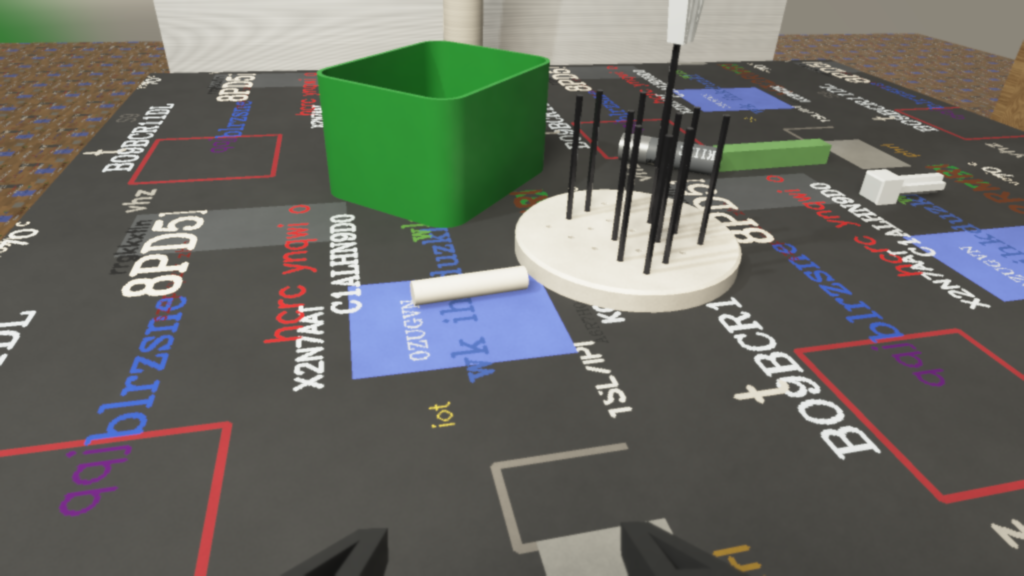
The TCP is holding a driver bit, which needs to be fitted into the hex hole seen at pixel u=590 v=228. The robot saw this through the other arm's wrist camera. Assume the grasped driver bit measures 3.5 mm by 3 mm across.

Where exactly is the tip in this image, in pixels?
(657, 166)
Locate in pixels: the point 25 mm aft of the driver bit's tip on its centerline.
(666, 112)
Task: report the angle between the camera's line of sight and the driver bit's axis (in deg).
70
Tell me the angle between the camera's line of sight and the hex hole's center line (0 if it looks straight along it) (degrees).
64
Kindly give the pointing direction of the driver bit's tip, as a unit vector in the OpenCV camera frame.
[-0.04, 0.85, 0.53]
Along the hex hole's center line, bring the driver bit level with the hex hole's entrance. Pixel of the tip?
(644, 249)
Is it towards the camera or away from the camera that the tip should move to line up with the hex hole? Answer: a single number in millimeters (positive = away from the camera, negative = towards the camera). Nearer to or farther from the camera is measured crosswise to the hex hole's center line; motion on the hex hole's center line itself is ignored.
16
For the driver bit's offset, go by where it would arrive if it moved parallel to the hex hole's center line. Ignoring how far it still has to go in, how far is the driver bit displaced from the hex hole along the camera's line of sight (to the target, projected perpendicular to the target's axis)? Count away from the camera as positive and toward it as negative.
-16 mm
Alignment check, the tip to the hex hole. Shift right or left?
Left
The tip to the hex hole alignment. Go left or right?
Left
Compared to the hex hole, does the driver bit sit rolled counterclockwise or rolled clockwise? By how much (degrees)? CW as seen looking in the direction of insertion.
Unclear from this view: somewhere between 7° clockwise and 53° counterclockwise. I'd look again from closer, or from another side.
